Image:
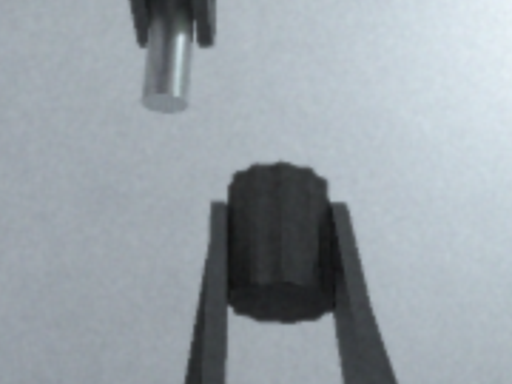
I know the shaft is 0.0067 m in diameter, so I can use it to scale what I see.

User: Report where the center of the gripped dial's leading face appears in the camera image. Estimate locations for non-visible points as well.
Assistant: (278, 186)

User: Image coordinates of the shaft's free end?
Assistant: (164, 104)

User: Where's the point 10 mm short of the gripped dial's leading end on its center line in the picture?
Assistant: (279, 255)

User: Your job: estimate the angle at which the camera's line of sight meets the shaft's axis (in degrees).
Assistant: 67.4

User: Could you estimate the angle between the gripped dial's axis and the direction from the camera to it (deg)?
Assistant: 62.9

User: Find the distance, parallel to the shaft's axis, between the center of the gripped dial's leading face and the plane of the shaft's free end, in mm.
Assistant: 6.4 mm

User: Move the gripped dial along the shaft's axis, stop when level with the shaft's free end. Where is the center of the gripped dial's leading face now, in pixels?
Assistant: (277, 143)

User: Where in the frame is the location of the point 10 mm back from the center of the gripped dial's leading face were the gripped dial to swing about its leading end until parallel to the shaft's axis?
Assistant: (278, 259)

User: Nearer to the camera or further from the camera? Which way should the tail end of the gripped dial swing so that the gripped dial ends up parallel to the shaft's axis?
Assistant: Further

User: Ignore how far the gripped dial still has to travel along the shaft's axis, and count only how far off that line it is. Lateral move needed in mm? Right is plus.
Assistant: -16.6 mm

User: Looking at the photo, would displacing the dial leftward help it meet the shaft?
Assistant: Yes

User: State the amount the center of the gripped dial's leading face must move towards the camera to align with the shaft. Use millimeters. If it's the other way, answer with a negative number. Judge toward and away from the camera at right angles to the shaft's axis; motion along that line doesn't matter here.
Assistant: +13.0
